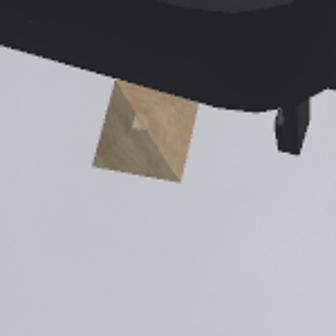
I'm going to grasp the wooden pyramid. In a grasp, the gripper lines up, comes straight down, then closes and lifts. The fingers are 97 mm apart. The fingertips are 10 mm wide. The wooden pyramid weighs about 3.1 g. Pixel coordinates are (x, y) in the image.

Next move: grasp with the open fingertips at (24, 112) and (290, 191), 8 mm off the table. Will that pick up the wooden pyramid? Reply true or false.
false
